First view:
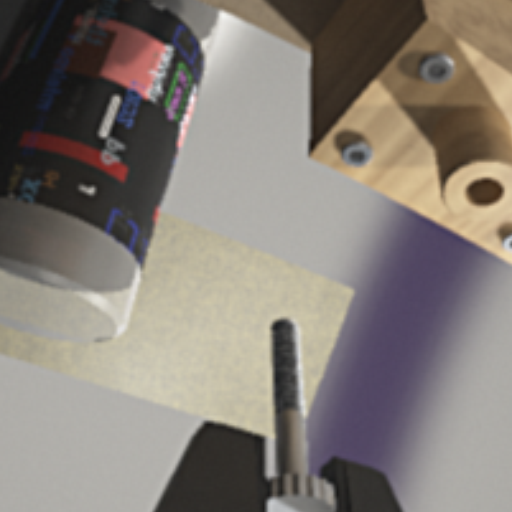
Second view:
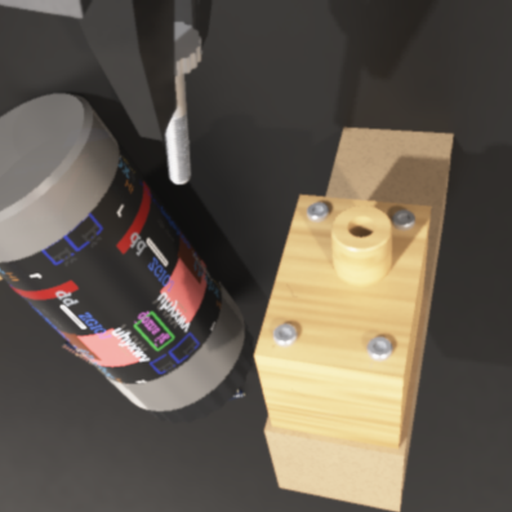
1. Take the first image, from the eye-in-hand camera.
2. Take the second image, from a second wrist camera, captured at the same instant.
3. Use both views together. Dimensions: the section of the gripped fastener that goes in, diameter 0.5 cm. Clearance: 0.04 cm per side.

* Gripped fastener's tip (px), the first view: (284, 326)
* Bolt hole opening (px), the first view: (484, 192)
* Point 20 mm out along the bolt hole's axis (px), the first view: (505, 303)
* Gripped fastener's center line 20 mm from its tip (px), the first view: (289, 419)
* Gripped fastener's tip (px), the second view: (180, 176)
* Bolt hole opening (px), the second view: (361, 226)
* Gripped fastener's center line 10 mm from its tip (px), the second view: (177, 144)
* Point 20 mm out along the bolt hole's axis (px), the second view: (360, 157)
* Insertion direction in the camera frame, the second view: [0.17, 0.56, 0.81]
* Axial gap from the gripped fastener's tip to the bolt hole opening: 2.2 mm
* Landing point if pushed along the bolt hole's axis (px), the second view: (182, 182)
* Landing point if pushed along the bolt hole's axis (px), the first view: (285, 316)
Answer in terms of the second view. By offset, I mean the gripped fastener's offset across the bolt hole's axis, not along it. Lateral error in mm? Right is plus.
-37.2 mm
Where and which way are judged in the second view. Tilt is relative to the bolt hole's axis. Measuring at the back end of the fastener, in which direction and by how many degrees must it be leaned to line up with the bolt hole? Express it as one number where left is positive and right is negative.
+8.5°
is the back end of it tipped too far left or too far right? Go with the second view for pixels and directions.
right
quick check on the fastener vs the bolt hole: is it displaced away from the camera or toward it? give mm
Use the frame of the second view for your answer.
away from the camera, 22.4 mm
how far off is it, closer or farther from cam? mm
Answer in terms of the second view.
farther, 22.4 mm
